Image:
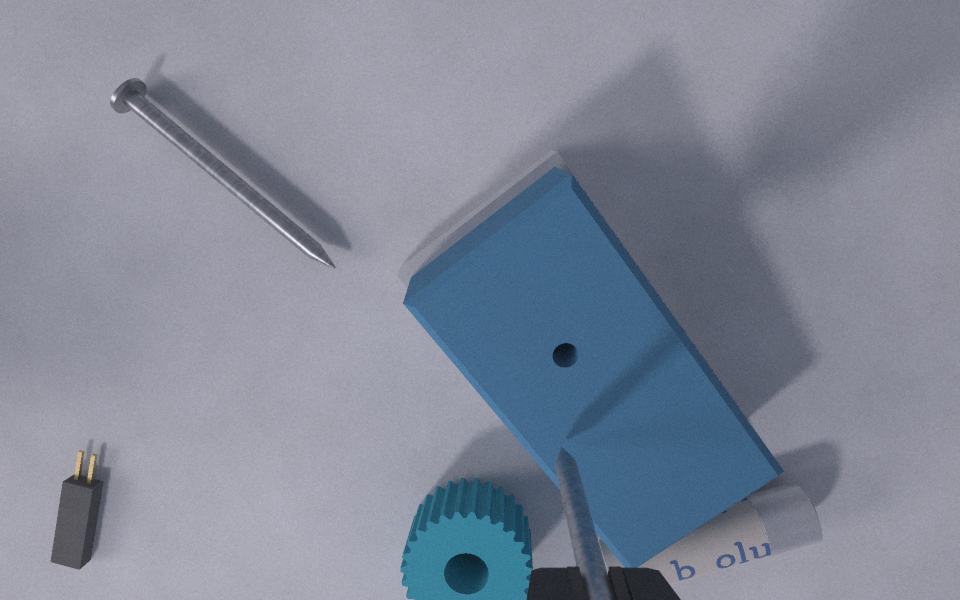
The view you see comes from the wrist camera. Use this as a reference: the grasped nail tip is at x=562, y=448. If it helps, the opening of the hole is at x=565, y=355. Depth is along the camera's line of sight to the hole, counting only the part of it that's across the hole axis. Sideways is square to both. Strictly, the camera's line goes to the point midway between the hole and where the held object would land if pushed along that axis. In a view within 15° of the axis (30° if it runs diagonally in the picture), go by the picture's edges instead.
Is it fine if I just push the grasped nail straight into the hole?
No. Swing the grasped nail's tail end 2° to the right, pivoting on its tip. Shift the grasped nail 7 mm to the right and 18 mm nearer to the camera. Then push it straight in.
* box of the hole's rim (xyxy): [552, 343, 578, 367]
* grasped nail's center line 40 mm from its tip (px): x=597, y=592
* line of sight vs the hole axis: 23°
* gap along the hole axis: 2 mm
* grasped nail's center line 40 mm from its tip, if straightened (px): x=606, y=587
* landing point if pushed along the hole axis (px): x=560, y=444
